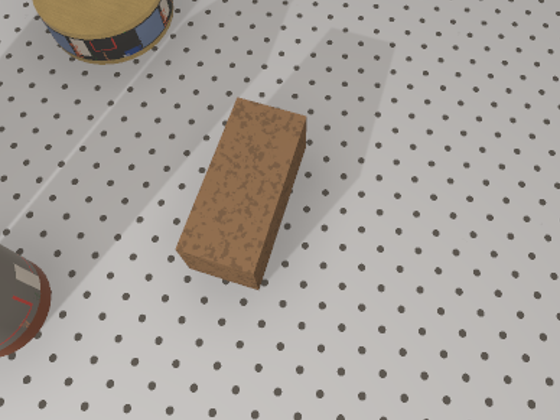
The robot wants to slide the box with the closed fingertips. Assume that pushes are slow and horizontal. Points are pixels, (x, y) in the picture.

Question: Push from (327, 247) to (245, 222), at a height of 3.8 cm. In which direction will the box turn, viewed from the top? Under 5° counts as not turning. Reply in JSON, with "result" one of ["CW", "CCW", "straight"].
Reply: {"result": "CW"}
